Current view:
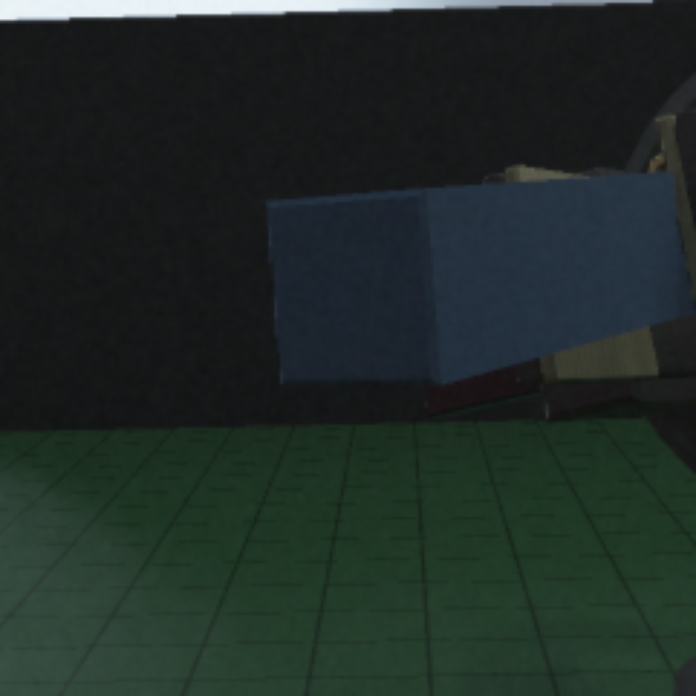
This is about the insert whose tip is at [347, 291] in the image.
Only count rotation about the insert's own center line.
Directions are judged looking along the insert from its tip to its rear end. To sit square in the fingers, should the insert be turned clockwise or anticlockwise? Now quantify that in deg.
Anticlockwise, 12°
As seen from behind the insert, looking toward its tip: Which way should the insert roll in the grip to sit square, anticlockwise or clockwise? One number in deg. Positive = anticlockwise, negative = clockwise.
-12
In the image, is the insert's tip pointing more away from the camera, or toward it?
Toward
